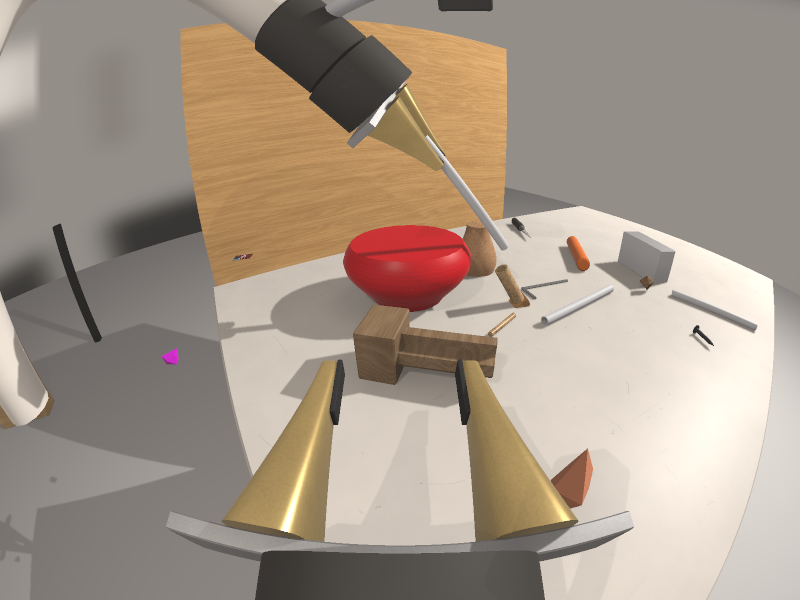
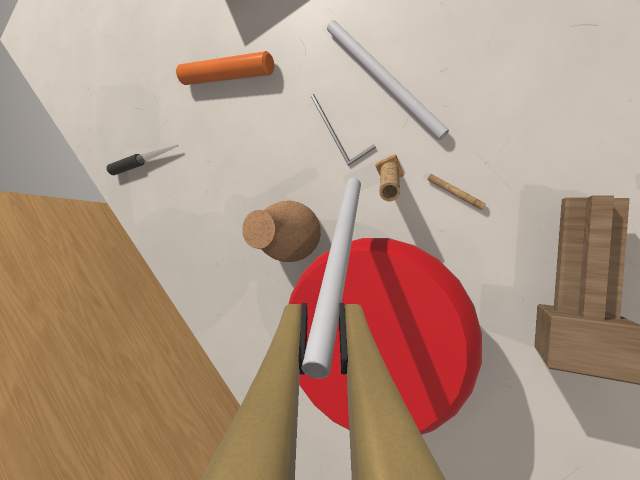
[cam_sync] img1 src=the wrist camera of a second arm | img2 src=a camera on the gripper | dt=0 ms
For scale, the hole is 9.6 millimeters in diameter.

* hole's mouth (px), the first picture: [501, 268]
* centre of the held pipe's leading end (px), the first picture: [505, 247]
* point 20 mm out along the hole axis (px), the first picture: [492, 252]
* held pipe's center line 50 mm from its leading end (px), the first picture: [476, 207]
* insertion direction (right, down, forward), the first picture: [0.56, 0.69, 0.46]
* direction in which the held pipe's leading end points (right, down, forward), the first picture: [0.63, 0.66, 0.40]
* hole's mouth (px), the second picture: [389, 192]
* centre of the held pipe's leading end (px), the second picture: [353, 184]
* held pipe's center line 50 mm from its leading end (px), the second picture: [344, 229]
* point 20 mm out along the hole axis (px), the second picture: [389, 205]
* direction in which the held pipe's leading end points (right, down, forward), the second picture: [0.16, -0.58, 0.80]
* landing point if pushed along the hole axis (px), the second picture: [354, 180]
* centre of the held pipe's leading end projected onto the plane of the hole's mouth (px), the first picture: [508, 253]
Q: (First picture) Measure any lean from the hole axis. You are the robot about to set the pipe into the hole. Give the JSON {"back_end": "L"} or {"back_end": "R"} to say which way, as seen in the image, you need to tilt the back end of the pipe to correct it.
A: {"back_end": "R"}
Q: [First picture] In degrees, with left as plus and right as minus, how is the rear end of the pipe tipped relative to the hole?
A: +5°
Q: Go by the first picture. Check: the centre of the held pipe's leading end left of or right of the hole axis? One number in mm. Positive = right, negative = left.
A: +13.2
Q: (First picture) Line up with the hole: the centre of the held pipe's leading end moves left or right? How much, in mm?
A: left, 13.2 mm
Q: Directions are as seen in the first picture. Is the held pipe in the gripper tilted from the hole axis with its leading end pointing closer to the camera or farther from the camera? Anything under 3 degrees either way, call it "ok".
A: ok
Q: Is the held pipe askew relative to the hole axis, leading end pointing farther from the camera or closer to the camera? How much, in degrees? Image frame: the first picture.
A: closer, 2 degrees
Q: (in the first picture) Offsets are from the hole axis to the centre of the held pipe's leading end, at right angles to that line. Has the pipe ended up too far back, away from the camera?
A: Yes
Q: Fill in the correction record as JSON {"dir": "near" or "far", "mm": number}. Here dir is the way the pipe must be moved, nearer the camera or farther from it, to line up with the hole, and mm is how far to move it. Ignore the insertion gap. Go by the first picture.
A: {"dir": "near", "mm": 19.4}
